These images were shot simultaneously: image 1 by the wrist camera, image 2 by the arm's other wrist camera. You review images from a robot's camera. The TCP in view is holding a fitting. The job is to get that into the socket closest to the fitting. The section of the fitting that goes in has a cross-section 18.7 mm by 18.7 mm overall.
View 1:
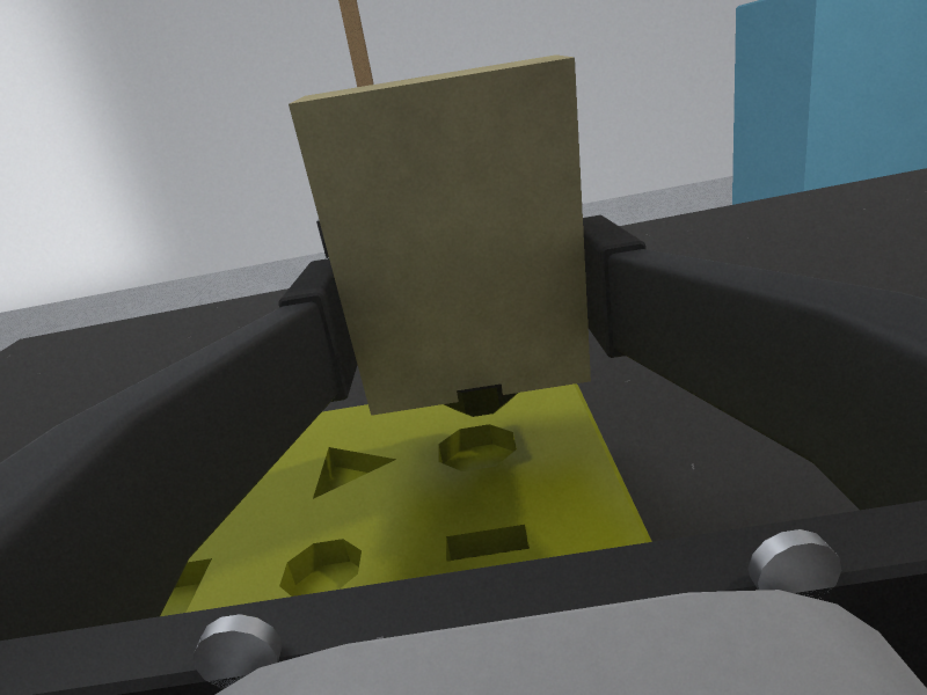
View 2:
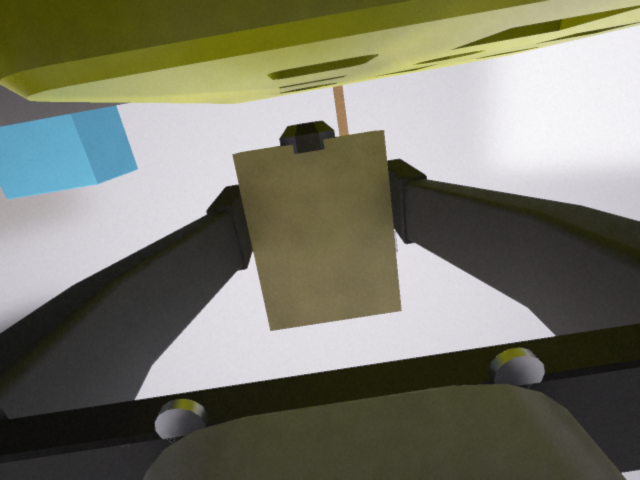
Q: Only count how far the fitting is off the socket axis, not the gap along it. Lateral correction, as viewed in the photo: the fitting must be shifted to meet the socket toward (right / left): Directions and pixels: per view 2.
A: Right
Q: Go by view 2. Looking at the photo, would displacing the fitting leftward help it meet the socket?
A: No
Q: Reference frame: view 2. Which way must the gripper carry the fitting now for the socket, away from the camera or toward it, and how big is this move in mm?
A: Toward the camera, 3 mm.
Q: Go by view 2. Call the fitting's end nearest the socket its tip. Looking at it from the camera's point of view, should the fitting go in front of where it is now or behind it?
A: front
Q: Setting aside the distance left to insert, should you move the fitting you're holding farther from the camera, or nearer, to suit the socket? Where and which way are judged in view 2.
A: Nearer
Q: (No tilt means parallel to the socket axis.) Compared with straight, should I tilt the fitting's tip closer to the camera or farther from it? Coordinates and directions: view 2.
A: Closer to the camera.
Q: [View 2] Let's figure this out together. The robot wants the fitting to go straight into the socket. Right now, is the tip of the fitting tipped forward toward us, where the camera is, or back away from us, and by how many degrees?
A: Back away from us, 4 degrees.
